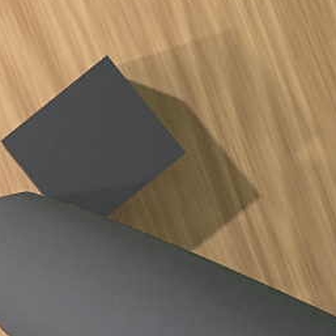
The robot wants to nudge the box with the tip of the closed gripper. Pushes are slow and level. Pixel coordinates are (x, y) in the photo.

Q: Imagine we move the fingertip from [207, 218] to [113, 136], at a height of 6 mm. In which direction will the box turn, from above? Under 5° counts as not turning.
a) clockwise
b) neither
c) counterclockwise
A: c
